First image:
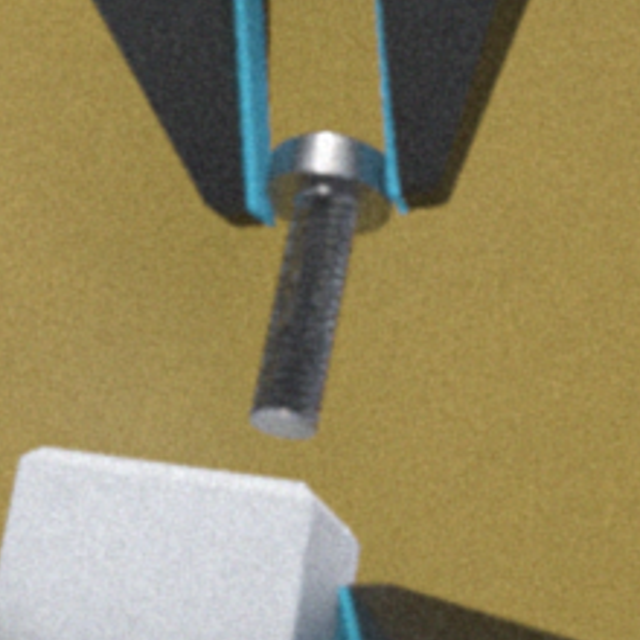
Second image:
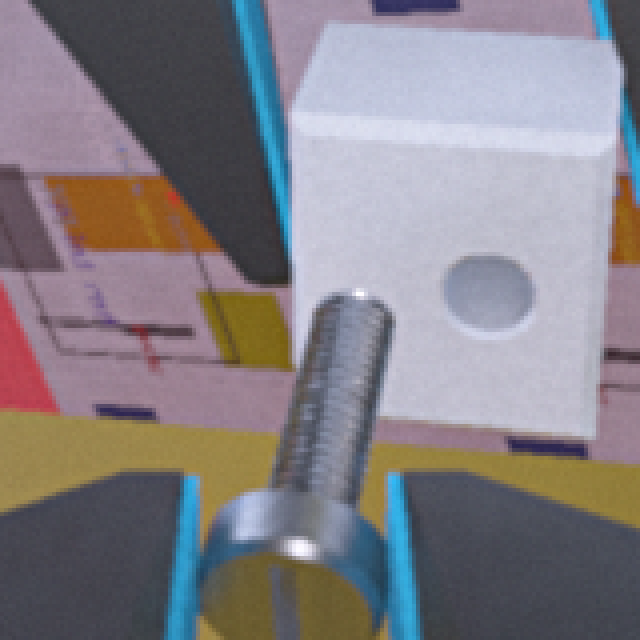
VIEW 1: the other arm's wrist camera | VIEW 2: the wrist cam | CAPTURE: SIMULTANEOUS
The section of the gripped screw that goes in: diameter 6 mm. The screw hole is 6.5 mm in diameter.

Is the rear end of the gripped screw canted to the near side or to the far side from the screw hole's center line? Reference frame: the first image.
Far side
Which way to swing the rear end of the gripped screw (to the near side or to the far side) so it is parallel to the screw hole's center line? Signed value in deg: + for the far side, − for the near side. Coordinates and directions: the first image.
-8
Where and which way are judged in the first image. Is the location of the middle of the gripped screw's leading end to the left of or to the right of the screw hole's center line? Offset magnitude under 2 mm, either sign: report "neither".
Right
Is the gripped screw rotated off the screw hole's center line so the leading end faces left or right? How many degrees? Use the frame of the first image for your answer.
2 degrees left
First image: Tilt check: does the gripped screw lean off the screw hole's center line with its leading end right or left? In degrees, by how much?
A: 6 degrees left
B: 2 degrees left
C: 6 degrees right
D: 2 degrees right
B
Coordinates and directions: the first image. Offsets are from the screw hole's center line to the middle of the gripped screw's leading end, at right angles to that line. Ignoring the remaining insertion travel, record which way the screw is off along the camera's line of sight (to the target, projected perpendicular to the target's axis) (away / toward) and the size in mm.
Toward, 3.2 mm
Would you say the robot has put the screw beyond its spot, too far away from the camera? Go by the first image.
No
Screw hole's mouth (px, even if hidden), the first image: (172, 486)
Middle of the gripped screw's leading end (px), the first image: (282, 427)
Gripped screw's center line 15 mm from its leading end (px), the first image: (314, 265)
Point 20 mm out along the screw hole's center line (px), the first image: (213, 261)
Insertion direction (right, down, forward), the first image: [-0.17, 0.96, -0.23]
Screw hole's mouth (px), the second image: (488, 297)
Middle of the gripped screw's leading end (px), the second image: (354, 320)
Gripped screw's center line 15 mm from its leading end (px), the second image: (316, 481)
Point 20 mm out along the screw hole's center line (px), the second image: (457, 473)
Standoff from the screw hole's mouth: 6.0 mm
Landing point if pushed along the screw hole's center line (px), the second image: (367, 274)
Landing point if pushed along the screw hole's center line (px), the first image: (270, 499)
